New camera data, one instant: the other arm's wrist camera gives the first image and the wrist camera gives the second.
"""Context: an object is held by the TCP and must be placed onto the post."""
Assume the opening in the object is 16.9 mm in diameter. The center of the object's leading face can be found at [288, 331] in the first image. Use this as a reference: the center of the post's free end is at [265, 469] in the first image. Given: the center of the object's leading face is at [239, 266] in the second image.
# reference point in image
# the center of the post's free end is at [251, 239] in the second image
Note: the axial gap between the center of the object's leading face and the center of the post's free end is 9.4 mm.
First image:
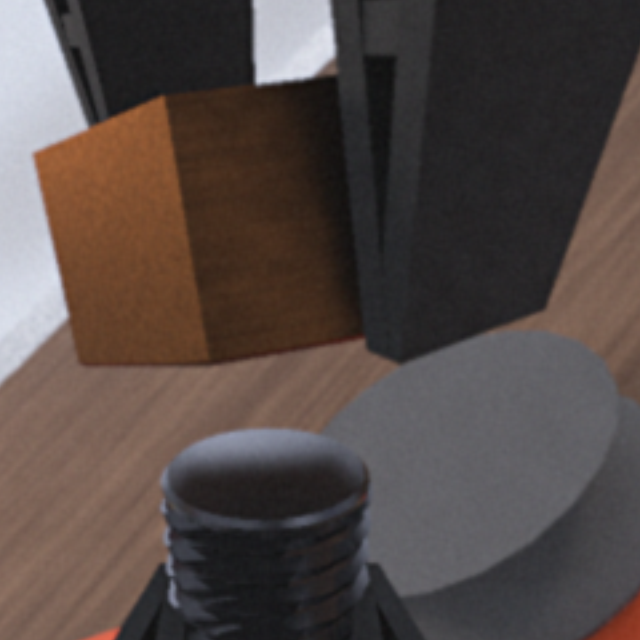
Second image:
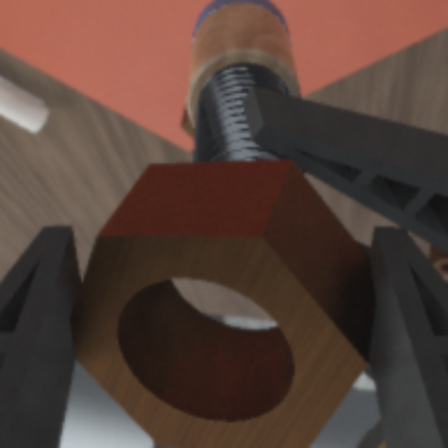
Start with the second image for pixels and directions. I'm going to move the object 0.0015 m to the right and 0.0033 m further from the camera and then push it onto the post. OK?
Not yet. Swing the object's tail end 15° to the right, pivoting on its leading end. Then make that move, and push it straight on.

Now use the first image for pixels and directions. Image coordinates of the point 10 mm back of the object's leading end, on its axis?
[267, 180]

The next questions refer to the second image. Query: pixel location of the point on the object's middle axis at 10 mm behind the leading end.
[213, 328]

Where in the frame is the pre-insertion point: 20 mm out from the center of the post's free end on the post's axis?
[258, 361]

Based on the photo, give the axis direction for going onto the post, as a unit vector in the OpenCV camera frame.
[0.03, -0.51, 0.86]

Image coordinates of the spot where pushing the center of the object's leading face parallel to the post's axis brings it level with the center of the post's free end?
[237, 217]

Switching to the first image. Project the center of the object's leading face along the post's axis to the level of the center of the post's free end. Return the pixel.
[288, 450]
